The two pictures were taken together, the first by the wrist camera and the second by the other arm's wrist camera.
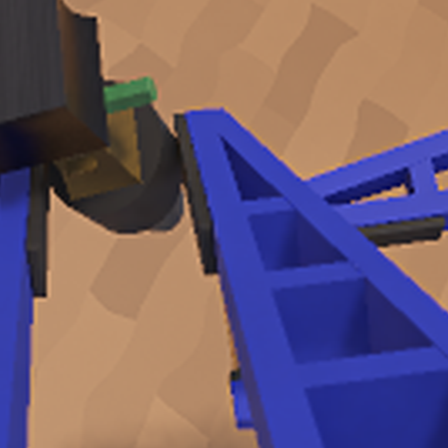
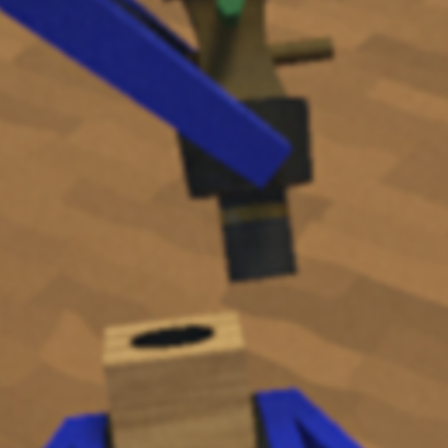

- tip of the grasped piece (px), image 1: x=161, y=202
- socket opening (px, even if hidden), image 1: x=281, y=277
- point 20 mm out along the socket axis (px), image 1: x=290, y=216
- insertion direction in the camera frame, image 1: [0.04, 0.56, 0.83]
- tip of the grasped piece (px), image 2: x=263, y=279
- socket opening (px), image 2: x=172, y=337
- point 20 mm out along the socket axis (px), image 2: x=149, y=153
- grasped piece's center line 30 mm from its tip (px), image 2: x=229, y=24
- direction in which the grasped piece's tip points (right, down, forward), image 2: [0.13, 0.99, -0.06]
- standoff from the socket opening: 1.1 mm
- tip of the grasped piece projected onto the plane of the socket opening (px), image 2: x=264, y=287
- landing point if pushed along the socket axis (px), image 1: x=162, y=205

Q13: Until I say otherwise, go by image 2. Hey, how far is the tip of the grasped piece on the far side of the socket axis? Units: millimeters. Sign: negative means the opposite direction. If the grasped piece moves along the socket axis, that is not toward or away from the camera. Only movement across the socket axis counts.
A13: 13.5

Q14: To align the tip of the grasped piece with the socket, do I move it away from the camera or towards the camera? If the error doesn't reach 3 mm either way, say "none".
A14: towards

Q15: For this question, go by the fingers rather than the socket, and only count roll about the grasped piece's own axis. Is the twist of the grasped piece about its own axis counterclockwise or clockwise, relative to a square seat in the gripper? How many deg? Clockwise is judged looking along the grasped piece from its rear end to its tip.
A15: clockwise, 0.9°

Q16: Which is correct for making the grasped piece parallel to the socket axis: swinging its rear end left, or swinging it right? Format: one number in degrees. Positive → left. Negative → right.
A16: -0.8

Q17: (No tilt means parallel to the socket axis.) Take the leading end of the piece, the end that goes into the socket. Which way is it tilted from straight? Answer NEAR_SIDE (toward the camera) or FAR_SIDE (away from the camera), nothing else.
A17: NEAR_SIDE
